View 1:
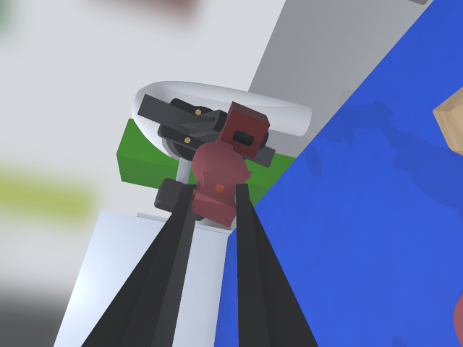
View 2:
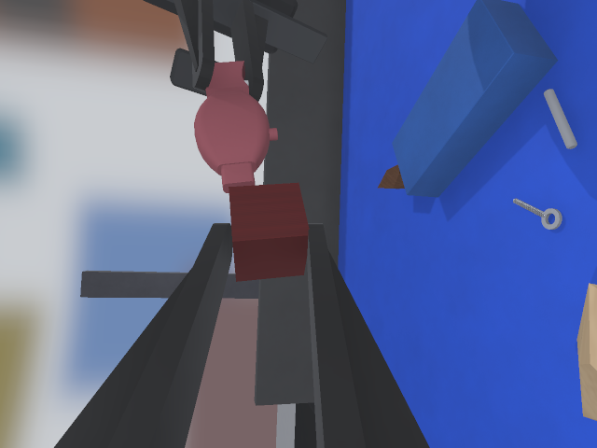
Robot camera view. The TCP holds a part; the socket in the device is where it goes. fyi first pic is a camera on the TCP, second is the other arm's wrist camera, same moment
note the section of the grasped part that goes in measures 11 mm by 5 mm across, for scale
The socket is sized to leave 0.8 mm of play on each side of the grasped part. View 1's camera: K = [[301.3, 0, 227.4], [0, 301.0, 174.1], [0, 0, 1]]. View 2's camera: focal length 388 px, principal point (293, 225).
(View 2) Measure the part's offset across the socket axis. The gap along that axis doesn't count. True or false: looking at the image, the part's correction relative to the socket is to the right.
True

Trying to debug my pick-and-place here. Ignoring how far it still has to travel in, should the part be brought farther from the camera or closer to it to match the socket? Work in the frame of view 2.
Farther
